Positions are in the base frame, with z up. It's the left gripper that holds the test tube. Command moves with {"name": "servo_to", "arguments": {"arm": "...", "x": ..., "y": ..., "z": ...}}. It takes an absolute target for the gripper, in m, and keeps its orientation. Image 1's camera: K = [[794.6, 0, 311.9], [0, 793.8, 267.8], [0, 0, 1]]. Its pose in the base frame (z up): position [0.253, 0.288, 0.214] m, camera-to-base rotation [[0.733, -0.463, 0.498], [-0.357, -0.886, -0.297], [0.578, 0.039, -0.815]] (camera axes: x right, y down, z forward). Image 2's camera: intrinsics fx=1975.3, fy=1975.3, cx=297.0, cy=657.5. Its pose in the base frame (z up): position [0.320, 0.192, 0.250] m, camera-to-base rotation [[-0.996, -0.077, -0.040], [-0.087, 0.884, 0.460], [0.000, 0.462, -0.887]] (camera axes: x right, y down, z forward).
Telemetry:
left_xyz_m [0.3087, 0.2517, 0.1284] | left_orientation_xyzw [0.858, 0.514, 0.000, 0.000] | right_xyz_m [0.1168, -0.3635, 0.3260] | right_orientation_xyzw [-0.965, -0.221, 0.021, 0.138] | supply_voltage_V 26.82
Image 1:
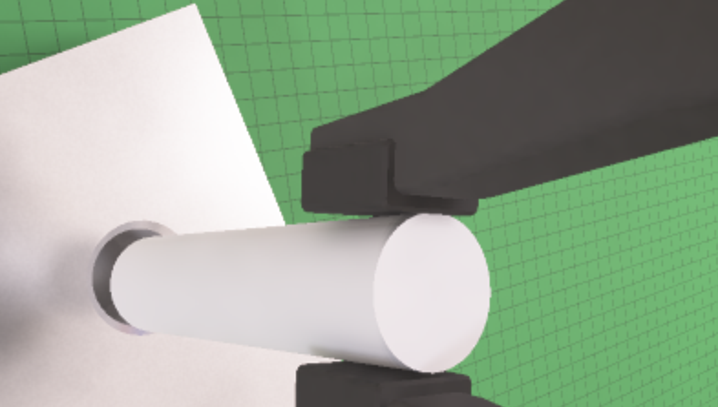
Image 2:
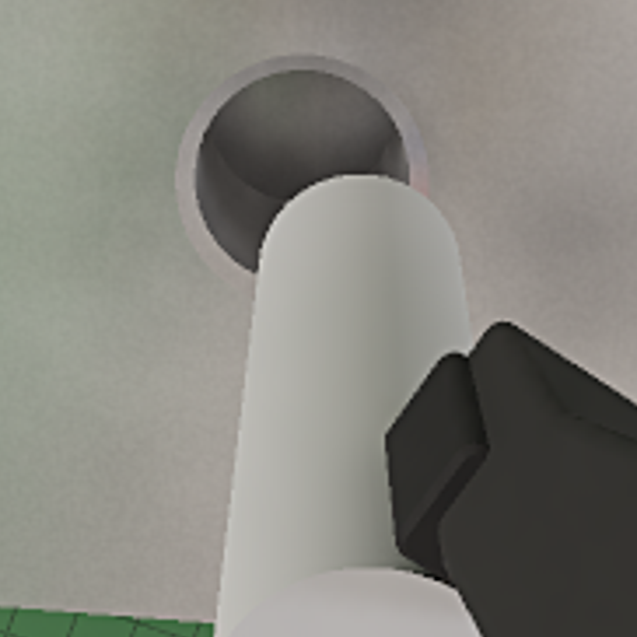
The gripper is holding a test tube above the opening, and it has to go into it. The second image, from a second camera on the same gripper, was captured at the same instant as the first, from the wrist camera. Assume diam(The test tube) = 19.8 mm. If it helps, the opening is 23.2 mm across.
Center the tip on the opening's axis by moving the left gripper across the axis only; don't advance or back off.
{"name": "servo_to", "arguments": {"arm": "left", "x": 0.3146, "y": 0.2489, "z": 0.1284}}
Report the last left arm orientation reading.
[0.858, 0.514, 0.000, 0.000]
